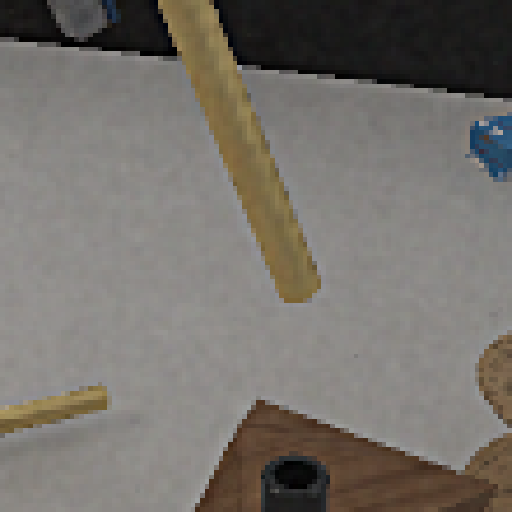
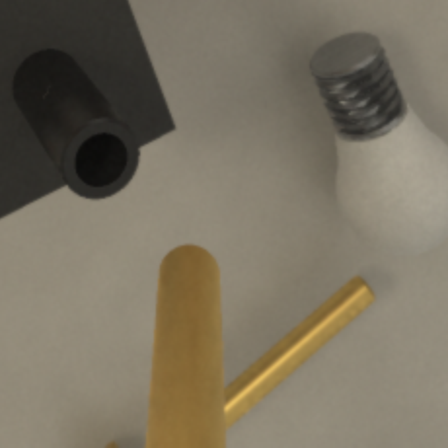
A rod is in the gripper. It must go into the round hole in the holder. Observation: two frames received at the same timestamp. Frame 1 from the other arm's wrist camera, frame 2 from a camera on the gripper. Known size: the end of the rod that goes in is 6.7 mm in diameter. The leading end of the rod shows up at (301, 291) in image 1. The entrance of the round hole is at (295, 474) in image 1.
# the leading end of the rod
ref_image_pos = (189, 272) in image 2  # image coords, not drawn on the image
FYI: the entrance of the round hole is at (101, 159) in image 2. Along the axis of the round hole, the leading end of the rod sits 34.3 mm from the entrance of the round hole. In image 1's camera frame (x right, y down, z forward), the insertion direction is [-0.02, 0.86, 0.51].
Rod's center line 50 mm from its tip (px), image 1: (191, 17)
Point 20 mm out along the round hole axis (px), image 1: (300, 373)
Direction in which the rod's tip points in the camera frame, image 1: [0.32, 0.75, 0.58]
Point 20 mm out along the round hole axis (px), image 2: (147, 224)
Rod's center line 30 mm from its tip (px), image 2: (186, 417)
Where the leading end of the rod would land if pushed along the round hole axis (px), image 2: (102, 152)
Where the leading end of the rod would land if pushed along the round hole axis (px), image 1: (292, 470)
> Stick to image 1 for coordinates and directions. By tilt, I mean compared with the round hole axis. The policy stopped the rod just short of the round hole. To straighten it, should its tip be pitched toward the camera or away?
Its tip should be pitched toward the camera.
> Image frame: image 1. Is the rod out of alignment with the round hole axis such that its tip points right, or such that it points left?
Right
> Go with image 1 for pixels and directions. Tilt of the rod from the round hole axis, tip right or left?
Right
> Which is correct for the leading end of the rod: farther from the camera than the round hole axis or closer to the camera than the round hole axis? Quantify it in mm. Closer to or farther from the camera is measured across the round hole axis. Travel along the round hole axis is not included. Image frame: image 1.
Farther, 0.9 mm
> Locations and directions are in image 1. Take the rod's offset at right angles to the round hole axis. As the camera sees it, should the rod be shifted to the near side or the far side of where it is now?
the near side
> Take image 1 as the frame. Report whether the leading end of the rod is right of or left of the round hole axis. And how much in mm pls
Left, 0.5 mm
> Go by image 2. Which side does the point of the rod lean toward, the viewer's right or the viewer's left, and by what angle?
The viewer's right, 20°
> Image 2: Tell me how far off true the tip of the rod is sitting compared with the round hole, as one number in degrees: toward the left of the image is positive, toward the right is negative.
-20°
